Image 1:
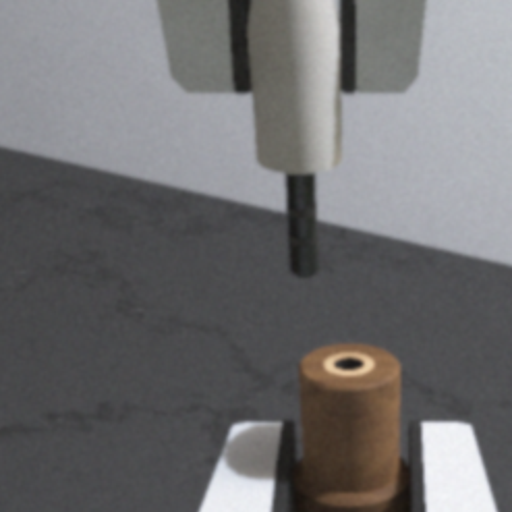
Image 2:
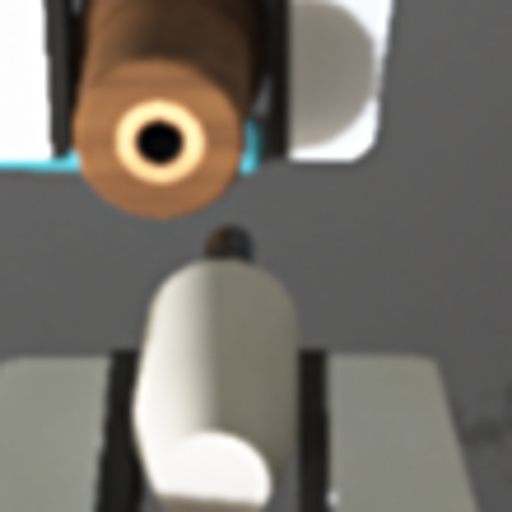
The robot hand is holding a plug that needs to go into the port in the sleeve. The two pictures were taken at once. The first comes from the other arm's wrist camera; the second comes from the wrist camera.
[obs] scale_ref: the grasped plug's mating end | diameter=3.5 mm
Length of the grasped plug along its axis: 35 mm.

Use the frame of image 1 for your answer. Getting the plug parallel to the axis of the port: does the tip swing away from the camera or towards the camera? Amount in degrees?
4 degrees towards
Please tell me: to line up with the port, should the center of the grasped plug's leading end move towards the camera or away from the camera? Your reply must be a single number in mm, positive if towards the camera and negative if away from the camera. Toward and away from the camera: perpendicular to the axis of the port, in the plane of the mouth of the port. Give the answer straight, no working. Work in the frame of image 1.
3.4
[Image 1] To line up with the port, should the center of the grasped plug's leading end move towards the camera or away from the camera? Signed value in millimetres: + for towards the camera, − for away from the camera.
3.4
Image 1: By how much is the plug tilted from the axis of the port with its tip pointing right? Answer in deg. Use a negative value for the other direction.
0
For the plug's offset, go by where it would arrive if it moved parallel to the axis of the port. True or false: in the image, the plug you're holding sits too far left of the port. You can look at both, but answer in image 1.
True
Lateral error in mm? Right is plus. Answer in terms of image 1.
-5.1 mm
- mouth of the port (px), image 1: [349, 364]
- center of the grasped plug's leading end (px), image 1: [304, 273]
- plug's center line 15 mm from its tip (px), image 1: [299, 149]
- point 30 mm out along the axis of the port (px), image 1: [343, 112]
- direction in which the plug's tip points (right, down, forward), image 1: [-0.01, 0.80, 0.60]
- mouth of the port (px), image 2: [159, 142]
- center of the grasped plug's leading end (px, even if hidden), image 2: [230, 245]
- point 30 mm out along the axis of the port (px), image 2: [137, 341]
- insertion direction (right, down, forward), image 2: [-0.02, -0.51, 0.86]
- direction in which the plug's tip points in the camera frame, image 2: [-0.01, -0.45, 0.89]
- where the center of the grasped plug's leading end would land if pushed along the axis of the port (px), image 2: [233, 181]
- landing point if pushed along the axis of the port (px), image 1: [308, 353]
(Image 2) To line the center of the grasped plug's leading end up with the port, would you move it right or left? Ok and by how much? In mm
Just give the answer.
5.5 mm left
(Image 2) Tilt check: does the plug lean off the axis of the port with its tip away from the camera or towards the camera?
away
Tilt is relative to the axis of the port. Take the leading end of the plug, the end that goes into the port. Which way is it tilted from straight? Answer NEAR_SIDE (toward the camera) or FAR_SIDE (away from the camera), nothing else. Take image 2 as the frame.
FAR_SIDE
